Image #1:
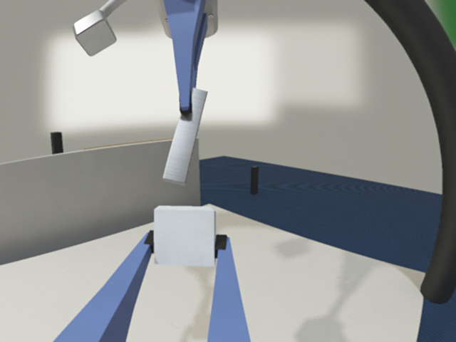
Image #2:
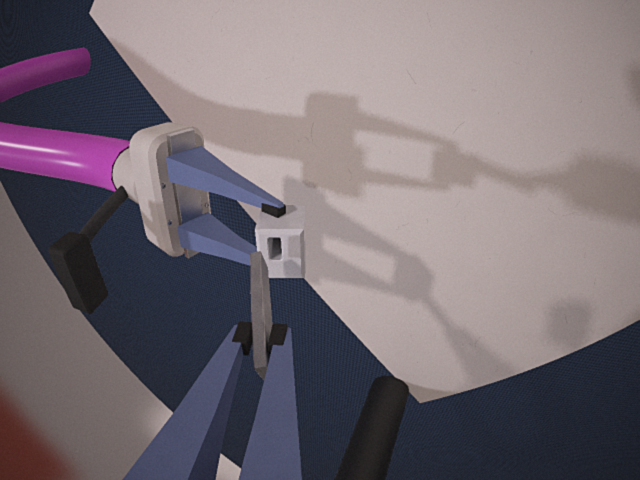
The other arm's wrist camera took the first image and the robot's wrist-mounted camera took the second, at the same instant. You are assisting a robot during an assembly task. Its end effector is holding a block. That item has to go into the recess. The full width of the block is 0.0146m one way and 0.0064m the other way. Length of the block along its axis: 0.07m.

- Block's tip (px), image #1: [173, 182]
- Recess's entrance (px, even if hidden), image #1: [178, 206]
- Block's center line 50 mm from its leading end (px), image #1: [191, 113]
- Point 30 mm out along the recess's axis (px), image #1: [179, 161]
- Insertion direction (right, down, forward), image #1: [0.01, 0.98, -0.20]
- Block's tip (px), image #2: [259, 260]
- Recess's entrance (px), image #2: [275, 249]
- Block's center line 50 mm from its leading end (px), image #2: [263, 335]
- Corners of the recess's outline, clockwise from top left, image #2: [267, 237], [280, 237], [282, 260], [269, 260]
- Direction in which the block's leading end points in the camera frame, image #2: [-0.17, -0.63, 0.75]
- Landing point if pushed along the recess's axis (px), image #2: [262, 247]
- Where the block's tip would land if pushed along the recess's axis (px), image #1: [173, 206]

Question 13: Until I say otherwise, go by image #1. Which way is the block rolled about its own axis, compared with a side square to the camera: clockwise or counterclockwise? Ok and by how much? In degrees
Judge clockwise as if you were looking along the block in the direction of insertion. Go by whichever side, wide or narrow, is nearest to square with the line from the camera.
Clockwise, 2°

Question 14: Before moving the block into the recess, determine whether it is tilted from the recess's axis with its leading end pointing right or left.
Left

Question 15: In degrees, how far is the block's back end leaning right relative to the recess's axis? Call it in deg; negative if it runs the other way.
+11

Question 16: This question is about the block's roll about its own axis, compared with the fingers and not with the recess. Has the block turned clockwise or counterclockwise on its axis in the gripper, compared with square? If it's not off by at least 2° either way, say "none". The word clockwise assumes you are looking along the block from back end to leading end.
Counterclockwise

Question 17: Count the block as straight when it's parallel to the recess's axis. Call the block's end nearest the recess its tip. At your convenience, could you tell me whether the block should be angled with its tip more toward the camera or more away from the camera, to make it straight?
Away

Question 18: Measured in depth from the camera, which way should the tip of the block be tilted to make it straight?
Away from the camera

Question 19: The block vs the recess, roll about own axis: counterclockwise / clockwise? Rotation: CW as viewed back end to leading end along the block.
Counterclockwise

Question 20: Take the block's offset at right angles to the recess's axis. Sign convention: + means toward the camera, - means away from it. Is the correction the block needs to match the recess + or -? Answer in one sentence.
The correction is -.

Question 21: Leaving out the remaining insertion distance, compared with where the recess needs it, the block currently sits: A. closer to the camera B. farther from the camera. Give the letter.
A

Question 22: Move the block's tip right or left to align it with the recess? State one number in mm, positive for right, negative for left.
+3.2

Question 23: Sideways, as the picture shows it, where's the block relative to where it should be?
Too far left
